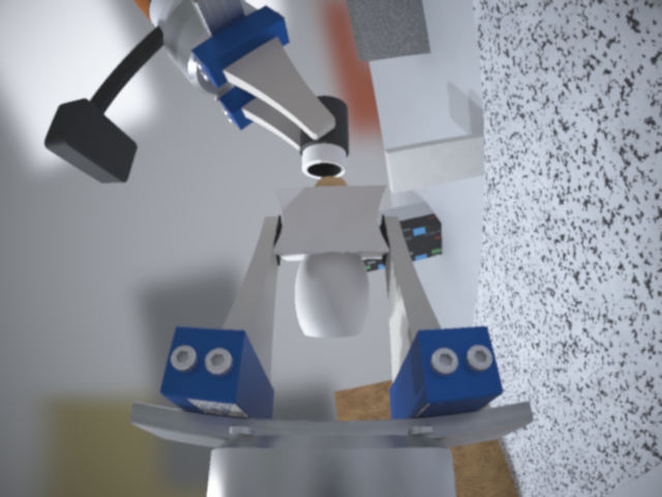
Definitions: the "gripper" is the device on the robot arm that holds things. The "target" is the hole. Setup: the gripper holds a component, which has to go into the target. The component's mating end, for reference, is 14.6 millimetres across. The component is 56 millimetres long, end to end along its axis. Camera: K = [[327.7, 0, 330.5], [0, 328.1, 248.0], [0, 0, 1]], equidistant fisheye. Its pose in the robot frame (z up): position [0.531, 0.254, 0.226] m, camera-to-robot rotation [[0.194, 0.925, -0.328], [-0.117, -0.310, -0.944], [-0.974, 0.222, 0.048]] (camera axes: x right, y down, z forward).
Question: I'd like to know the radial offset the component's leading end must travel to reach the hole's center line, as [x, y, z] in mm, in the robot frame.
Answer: [-2.2, -11.7, 3.9]

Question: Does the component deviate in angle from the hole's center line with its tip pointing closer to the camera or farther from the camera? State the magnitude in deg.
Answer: 5° closer

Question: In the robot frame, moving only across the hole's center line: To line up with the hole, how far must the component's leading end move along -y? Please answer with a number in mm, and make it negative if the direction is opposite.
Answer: 11.7

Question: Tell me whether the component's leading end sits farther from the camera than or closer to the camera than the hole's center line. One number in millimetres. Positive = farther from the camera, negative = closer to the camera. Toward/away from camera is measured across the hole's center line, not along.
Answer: -12.2

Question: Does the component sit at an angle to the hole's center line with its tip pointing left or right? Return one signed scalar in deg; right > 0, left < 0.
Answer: -1

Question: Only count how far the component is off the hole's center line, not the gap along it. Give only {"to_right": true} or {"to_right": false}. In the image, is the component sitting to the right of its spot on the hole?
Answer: {"to_right": true}

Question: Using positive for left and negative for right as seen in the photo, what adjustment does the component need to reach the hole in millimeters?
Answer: +2.8 mm

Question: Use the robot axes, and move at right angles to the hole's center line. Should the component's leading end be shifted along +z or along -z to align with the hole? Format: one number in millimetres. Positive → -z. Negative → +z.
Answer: -3.9

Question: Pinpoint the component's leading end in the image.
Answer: (331, 180)

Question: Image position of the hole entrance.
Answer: (324, 170)

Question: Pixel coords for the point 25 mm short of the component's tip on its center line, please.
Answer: (331, 247)

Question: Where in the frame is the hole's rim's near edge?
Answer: (324, 162)

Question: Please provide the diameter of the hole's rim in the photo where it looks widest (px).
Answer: 35

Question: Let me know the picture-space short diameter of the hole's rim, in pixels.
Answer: 15

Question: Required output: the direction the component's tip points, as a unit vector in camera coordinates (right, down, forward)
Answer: [-0.01, -0.99, 0.12]

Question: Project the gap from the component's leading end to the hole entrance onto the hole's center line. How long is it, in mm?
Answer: 10.0 mm

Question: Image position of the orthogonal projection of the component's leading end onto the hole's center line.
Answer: (324, 192)

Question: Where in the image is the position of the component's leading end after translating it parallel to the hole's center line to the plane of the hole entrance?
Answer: (331, 156)

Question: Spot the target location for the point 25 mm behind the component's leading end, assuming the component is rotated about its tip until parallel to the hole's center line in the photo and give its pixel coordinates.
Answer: (331, 246)
